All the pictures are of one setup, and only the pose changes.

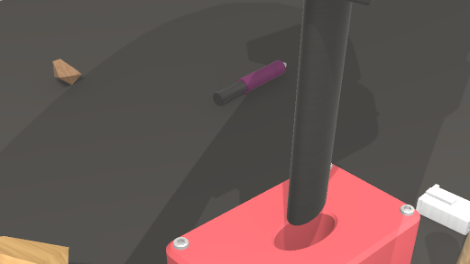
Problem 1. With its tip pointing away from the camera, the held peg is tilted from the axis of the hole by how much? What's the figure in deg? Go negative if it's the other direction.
2
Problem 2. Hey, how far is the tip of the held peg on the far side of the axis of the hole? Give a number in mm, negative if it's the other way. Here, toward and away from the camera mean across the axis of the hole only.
2
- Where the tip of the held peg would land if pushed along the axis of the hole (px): (305, 225)
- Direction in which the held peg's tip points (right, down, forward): [-0.07, 0.75, 0.66]

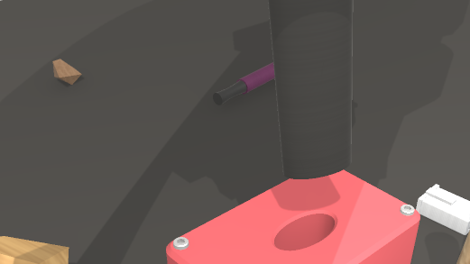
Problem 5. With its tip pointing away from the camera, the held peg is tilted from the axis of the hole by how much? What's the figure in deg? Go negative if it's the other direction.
5
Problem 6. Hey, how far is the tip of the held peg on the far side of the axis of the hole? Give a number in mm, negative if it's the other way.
5
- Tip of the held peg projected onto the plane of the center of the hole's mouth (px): (313, 220)
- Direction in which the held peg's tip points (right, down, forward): [0.06, 0.71, 0.70]

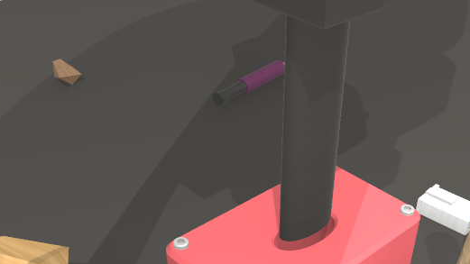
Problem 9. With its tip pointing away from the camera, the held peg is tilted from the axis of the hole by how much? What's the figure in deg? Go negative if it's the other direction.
0
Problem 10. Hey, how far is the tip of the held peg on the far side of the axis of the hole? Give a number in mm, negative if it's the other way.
0
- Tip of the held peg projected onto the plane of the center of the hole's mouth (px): (305, 229)
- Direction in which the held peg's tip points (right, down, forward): [-0.04, 0.77, 0.64]
